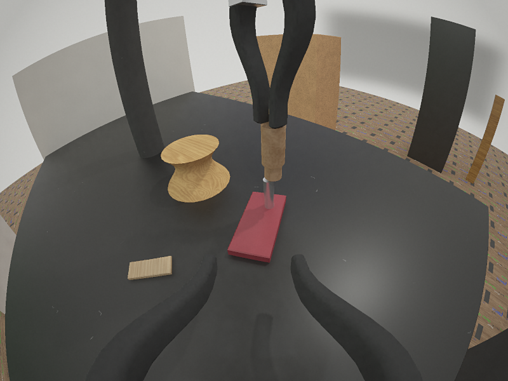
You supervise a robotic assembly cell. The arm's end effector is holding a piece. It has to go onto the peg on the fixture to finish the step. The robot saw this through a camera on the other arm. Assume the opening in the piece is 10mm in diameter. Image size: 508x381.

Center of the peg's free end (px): (268, 179)
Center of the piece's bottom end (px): (273, 176)
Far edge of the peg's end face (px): (268, 176)
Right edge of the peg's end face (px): (273, 179)
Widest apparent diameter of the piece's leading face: 17 px
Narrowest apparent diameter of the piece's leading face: 9 px
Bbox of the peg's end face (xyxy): [263, 176, 273, 182]
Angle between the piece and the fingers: 0.0°
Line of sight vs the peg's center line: 53.6°
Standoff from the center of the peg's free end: 3.2 mm
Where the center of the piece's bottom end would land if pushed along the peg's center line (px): (273, 179)
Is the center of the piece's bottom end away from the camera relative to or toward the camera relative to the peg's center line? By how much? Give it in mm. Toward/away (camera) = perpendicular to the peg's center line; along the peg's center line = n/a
0.6 mm toward
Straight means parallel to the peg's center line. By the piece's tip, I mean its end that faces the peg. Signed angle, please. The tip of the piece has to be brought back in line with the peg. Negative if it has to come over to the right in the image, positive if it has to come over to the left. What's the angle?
-1.9°
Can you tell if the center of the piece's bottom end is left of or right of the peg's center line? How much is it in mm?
4.4 mm right
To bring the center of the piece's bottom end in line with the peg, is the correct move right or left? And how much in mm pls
4.4 mm left
